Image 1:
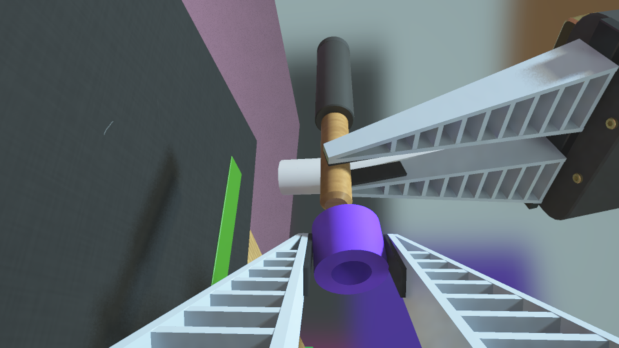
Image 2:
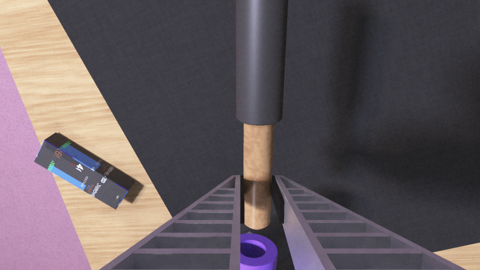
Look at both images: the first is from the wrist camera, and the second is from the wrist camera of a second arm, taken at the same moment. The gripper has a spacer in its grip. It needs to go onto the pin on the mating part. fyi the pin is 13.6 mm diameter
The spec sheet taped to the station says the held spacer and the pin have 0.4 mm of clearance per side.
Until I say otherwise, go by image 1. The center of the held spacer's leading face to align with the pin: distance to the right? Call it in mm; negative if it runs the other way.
-3.5
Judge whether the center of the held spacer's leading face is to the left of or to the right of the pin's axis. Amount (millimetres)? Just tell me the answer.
Right, 3.5 mm
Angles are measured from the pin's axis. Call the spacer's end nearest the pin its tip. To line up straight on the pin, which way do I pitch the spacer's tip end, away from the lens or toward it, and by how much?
Toward the lens, 4°
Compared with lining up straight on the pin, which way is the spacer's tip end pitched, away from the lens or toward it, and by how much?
Away from the lens, 4°
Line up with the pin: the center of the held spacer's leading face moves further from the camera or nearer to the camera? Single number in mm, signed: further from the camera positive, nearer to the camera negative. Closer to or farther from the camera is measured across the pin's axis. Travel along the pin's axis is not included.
2.0
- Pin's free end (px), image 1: [336, 205]
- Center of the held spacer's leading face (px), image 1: [345, 227]
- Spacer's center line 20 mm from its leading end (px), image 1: [351, 270]
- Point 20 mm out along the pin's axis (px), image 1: [336, 245]
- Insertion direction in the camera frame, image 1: [0.03, -0.71, 0.70]
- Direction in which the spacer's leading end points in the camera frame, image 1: [-0.03, -0.66, 0.75]
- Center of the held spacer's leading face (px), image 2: [252, 248]
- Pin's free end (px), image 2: [256, 223]
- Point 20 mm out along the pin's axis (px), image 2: [255, 254]
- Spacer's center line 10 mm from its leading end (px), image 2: [250, 264]
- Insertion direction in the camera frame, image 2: [0.00, -0.93, -0.37]
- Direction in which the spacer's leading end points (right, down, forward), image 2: [0.07, -0.95, -0.31]
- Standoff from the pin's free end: 13.0 mm
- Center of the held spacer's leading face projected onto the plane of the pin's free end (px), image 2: [252, 227]
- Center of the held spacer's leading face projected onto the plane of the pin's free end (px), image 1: [344, 202]
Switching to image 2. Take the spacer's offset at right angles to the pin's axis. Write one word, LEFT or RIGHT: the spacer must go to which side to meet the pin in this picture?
RIGHT
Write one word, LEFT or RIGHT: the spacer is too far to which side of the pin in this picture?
LEFT
